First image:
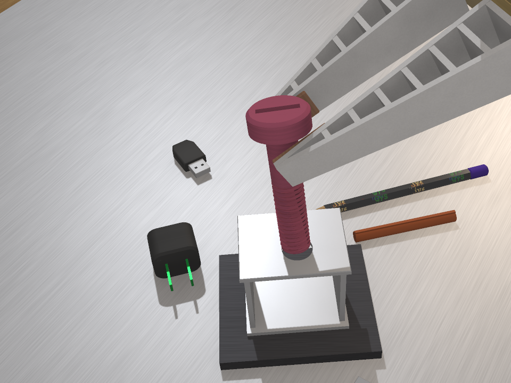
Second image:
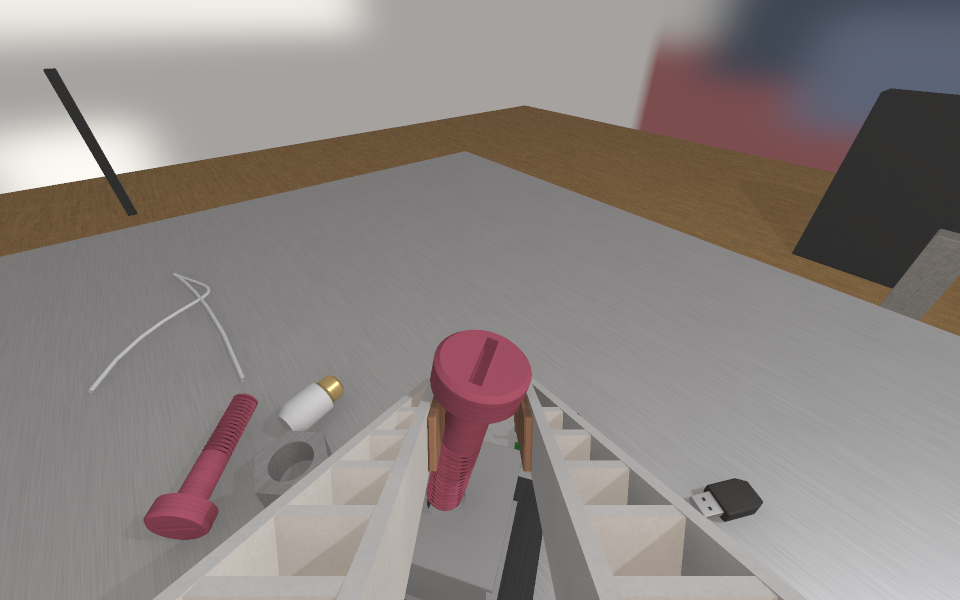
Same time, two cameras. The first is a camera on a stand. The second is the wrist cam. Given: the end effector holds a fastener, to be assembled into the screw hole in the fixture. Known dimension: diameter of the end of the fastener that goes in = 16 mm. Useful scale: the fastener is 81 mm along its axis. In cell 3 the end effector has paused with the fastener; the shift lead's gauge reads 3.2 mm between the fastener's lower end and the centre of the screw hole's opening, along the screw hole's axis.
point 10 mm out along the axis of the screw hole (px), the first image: [296, 235]
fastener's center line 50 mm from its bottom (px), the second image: [466, 421]
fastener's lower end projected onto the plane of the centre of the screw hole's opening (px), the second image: [445, 496]
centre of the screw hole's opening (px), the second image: [446, 498]
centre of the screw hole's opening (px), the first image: [297, 248]

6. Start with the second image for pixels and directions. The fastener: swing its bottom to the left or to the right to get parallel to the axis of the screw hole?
right

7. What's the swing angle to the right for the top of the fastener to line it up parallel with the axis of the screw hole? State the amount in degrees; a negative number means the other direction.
-11.5

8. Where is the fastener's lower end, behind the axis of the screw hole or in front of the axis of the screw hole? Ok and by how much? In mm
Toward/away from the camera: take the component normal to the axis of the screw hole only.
behind, 0.9 mm

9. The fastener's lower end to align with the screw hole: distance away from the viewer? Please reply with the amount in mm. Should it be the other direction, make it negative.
-0.9
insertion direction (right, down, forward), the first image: [0.07, 0.71, 0.70]
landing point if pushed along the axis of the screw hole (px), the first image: [296, 249]
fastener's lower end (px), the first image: [295, 245]
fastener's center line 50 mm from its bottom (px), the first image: [285, 165]
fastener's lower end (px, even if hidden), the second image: [444, 492]
